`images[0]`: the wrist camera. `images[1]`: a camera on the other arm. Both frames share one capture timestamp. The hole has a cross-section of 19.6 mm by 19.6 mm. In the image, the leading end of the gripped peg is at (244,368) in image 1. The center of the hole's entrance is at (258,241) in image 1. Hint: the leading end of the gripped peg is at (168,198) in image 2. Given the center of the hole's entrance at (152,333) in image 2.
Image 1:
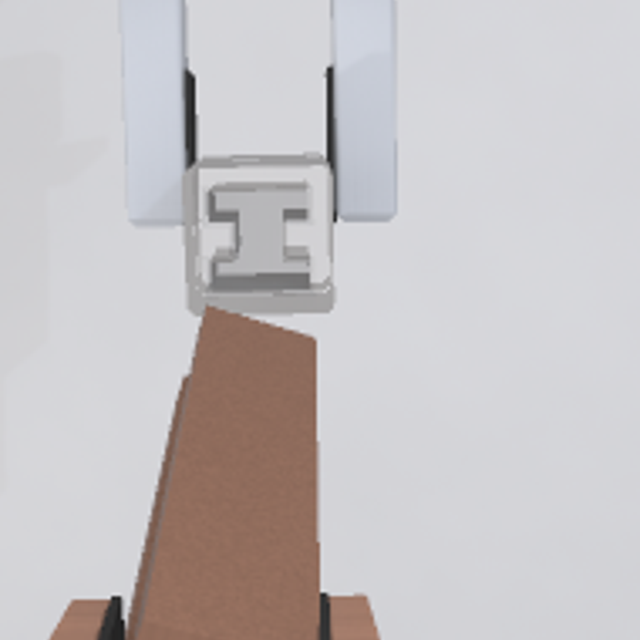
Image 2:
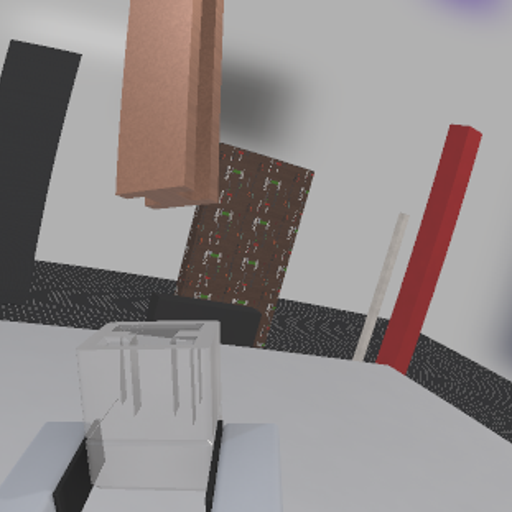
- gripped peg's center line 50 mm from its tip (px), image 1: (223,562)
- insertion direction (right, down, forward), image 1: [0.01, -0.20, 0.98]
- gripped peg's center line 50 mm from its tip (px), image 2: (176,27)
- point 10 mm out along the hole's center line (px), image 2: (150,290)
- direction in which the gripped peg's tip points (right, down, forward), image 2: [-0.01, 0.99, 0.10]
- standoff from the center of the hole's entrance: 31.0 mm
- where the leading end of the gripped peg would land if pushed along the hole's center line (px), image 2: (171,319)
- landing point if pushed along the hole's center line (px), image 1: (252,326)
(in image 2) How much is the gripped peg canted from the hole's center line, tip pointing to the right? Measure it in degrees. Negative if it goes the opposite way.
-3
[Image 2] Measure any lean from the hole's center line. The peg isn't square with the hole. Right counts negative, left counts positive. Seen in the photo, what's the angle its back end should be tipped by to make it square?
3°
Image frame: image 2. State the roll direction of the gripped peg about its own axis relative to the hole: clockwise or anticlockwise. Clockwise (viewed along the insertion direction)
clockwise
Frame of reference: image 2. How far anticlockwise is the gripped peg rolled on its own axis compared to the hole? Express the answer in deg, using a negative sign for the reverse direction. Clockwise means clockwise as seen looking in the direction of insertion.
-19
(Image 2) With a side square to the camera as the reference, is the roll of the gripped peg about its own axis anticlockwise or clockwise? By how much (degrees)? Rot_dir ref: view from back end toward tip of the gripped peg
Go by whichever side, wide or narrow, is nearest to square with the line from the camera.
clockwise, 29 degrees
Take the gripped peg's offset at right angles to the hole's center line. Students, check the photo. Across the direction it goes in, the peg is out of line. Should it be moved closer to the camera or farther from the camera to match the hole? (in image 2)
Closer
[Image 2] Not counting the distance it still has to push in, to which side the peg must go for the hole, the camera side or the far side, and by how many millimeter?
To the camera side, 16.2 mm.
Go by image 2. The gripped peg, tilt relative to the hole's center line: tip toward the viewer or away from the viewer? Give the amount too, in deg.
toward, 13 degrees
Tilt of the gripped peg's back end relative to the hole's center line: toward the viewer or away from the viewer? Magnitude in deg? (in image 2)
away, 13 degrees
